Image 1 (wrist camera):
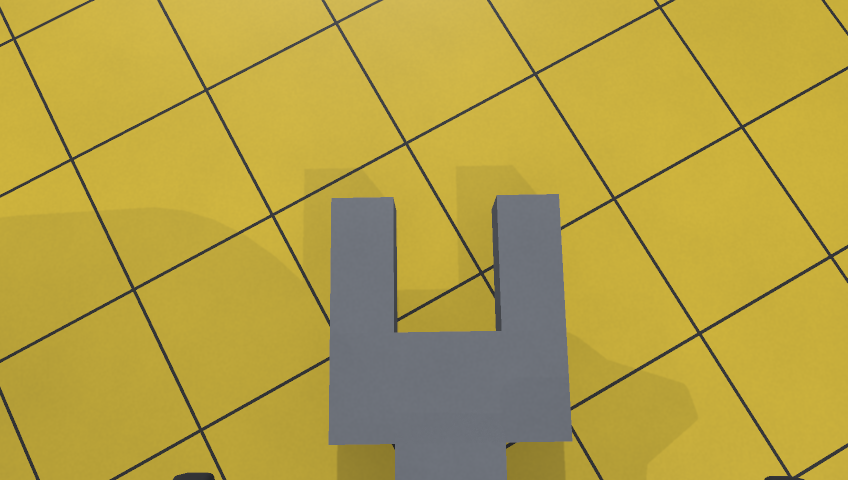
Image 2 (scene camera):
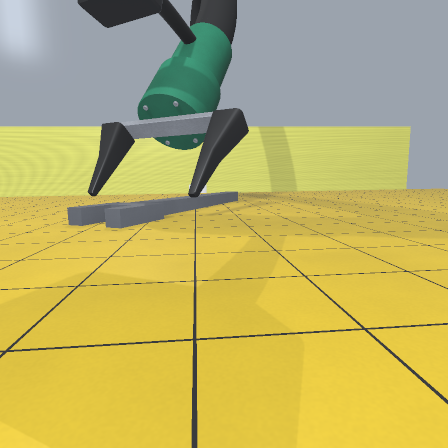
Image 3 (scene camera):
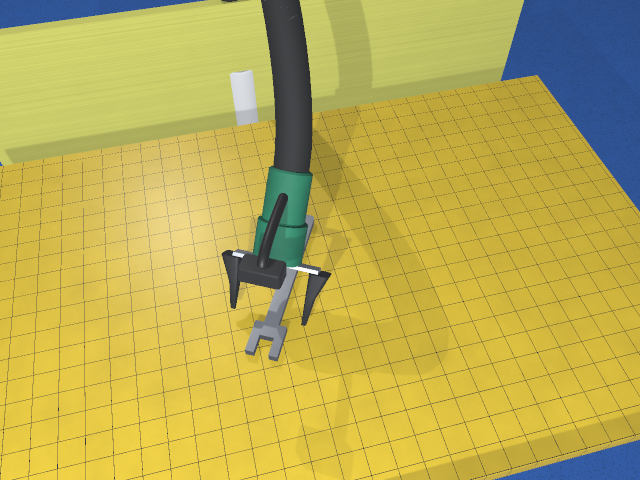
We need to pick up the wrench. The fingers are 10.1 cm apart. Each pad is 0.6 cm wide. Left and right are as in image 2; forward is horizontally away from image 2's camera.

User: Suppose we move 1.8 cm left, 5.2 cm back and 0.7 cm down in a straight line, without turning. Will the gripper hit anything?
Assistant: No.
